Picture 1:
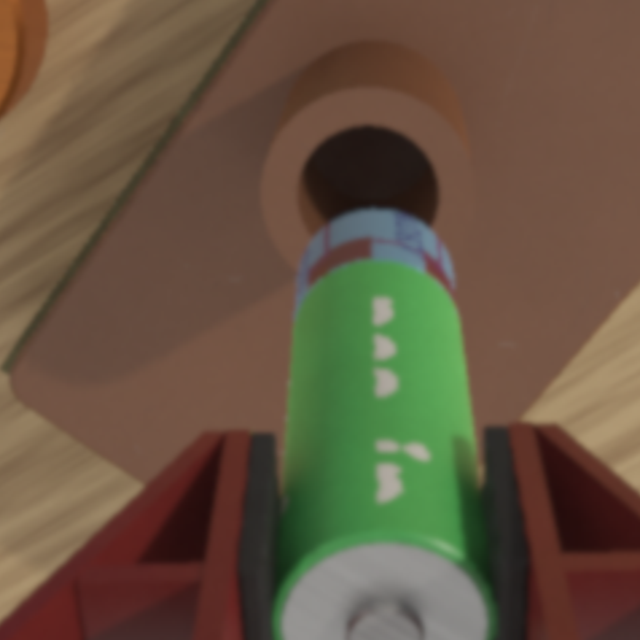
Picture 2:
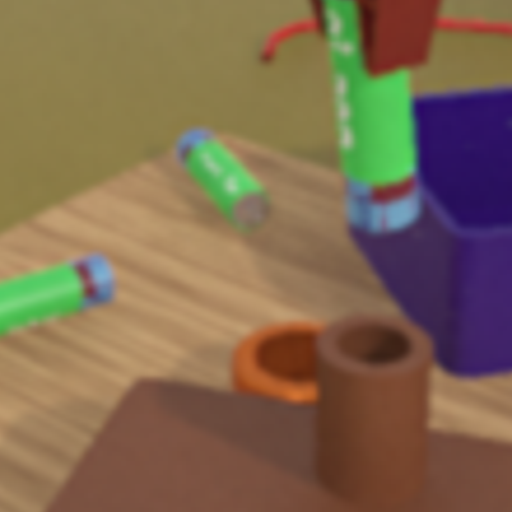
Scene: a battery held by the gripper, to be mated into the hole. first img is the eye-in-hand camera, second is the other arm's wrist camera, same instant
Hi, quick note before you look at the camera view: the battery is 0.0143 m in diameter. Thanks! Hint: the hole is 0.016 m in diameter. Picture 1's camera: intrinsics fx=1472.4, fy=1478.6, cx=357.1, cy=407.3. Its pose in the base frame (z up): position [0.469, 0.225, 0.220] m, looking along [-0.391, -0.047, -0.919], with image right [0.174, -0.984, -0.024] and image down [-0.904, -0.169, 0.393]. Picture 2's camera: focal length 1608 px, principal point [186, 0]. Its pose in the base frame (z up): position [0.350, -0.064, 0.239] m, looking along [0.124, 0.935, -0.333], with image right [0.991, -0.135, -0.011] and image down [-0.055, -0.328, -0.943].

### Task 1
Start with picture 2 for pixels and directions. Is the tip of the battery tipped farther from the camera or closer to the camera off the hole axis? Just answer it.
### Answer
Farther
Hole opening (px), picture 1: [368, 196]
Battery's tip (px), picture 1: [375, 280]
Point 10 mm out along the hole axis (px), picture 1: [366, 220]
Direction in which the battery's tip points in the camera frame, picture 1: [0.00, -0.51, 0.86]
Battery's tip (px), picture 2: [382, 212]
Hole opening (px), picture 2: [374, 343]
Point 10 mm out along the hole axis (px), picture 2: [375, 301]
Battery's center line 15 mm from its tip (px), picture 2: [376, 147]
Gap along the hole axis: 30.9 mm
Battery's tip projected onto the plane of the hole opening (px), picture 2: [378, 346]
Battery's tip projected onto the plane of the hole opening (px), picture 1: [378, 192]

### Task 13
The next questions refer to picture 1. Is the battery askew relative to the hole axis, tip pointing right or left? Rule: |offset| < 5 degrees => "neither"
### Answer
neither
